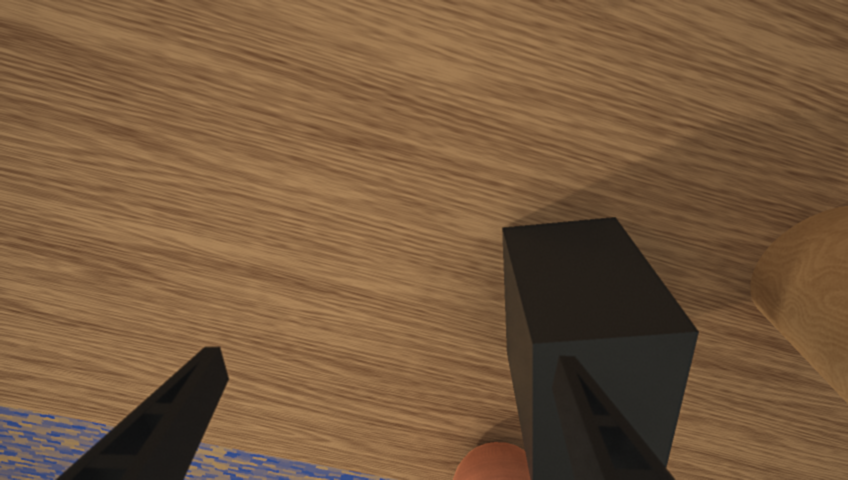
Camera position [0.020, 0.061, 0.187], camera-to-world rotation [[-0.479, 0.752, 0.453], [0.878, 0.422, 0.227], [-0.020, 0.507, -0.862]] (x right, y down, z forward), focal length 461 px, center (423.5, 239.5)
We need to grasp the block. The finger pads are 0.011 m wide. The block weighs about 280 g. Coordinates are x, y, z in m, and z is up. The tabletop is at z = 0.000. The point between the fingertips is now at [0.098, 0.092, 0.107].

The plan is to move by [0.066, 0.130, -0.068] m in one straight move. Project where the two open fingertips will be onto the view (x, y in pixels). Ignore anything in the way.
[495, 440] and [656, 444]

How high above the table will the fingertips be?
0.038 m

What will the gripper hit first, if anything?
The block
